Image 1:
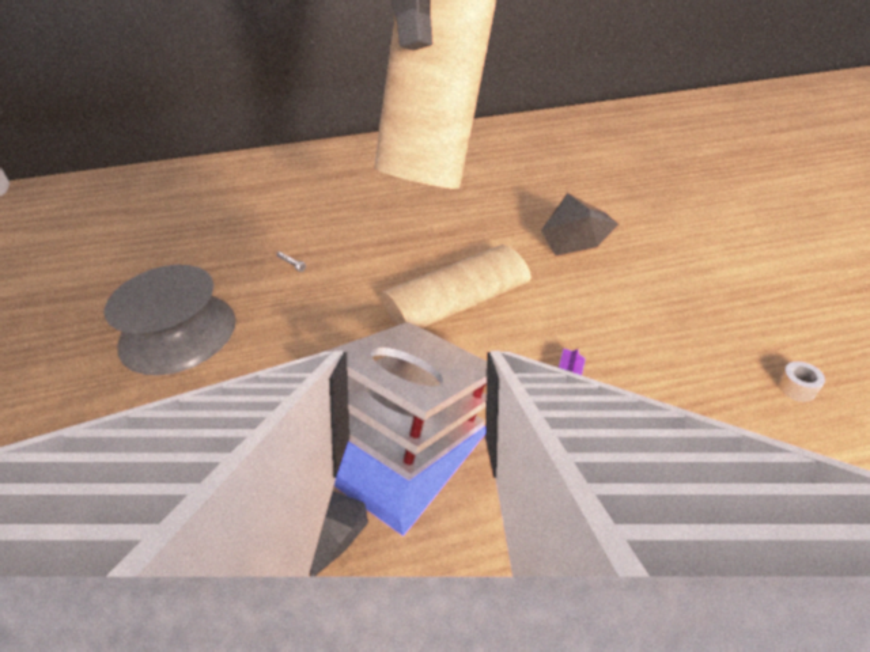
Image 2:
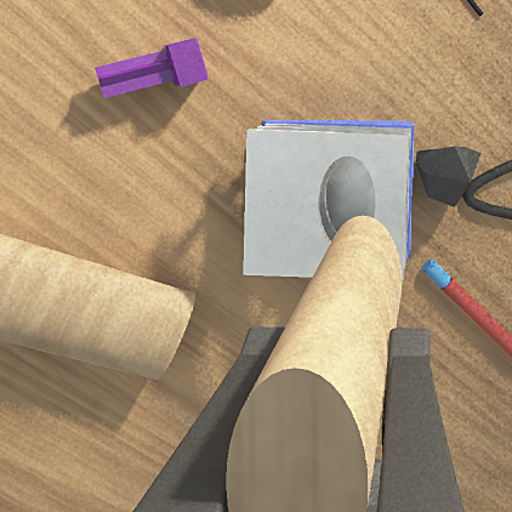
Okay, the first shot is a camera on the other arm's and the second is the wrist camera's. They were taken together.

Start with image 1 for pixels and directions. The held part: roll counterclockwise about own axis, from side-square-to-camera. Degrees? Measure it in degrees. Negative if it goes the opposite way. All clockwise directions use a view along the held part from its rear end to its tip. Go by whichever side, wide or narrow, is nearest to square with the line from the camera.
-33.7
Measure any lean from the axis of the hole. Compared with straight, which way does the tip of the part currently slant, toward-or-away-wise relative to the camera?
Toward the camera
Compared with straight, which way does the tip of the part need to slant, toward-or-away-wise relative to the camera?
Away from the camera
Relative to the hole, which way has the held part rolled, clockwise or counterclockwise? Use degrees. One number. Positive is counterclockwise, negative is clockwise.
1.5
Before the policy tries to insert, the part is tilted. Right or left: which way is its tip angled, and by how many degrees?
Right, 2.2 degrees
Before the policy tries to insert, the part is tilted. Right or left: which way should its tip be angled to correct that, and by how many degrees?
Left, 2.2 degrees
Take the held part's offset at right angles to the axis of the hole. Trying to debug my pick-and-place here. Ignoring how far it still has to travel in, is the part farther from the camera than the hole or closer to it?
Closer
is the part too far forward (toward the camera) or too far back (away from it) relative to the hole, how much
too far forward, 9.7 mm
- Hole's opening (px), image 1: (406, 366)
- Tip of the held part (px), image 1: (415, 177)
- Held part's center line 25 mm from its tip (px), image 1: (427, 106)
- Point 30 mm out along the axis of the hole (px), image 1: (420, 304)
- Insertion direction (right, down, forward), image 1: [-0.21, 0.90, 0.37]
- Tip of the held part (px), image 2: (363, 281)
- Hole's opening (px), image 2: (346, 204)
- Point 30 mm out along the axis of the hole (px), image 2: (335, 220)
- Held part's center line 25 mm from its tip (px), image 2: (351, 317)
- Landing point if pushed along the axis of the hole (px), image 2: (384, 218)
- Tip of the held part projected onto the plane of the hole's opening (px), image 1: (376, 370)
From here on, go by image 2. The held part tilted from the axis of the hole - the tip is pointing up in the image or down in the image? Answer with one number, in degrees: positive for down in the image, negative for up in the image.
-3.0
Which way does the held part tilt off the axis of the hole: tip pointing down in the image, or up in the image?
Up
